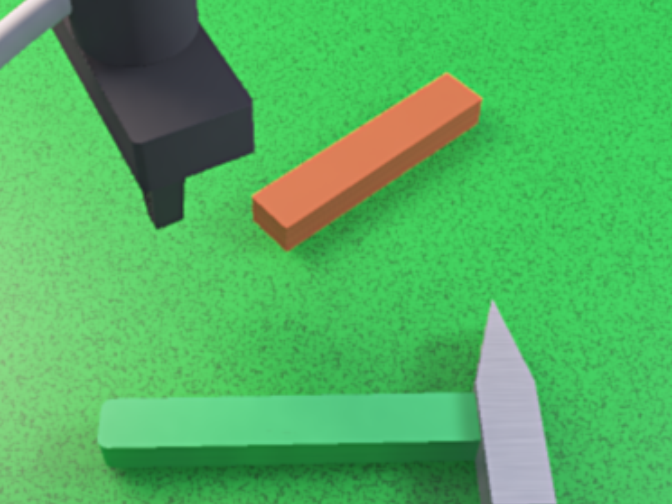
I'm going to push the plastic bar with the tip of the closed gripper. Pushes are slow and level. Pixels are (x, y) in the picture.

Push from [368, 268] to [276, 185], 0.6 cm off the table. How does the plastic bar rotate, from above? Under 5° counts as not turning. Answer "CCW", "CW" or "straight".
CW
